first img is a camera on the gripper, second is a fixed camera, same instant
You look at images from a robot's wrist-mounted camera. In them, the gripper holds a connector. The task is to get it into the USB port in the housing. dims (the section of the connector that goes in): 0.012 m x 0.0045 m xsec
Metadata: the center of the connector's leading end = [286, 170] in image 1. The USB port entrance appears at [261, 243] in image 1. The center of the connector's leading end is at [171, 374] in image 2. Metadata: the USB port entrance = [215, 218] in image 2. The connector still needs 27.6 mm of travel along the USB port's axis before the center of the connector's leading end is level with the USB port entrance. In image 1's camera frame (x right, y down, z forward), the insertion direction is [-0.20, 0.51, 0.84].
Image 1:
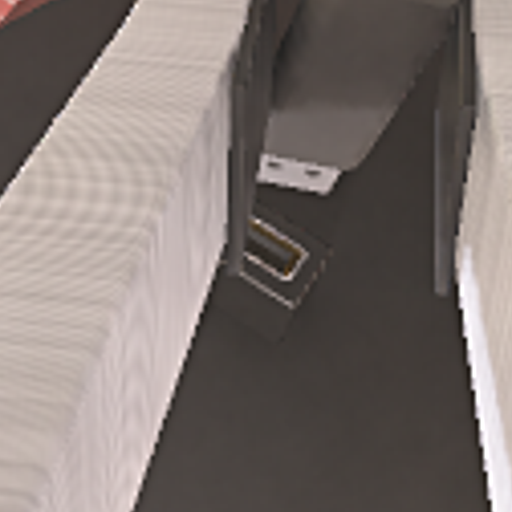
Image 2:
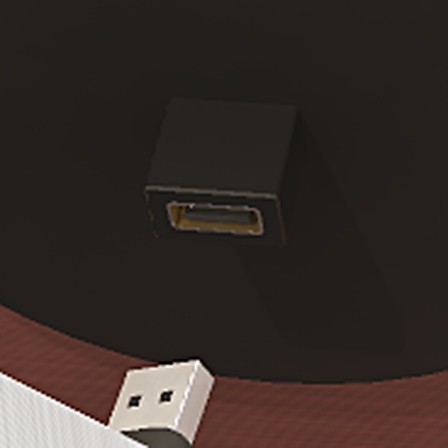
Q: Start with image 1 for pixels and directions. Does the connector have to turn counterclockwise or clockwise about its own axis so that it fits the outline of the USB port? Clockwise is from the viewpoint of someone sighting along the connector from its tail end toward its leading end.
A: Clockwise
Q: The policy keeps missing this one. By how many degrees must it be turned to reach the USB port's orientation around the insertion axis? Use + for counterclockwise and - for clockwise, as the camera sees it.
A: -25°
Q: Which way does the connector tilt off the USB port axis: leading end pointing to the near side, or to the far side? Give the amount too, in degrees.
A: 2° to the far side
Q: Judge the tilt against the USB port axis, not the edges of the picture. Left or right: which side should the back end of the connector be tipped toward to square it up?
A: Left
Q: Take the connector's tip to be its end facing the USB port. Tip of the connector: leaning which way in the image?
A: Left
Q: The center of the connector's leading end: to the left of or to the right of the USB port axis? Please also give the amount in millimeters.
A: 0.1 mm left
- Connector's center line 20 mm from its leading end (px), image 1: [321, 108]
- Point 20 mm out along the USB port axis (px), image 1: [281, 188]
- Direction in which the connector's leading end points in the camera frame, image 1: [-0.26, 0.46, 0.85]
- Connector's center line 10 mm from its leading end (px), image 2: [149, 435]
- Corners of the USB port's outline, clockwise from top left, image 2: [170, 204], [256, 210], [260, 232], [175, 226]
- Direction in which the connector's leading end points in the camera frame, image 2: [0.18, -0.69, 0.70]
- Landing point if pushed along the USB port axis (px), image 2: [213, 213]
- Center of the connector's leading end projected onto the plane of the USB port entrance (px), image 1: [258, 249]
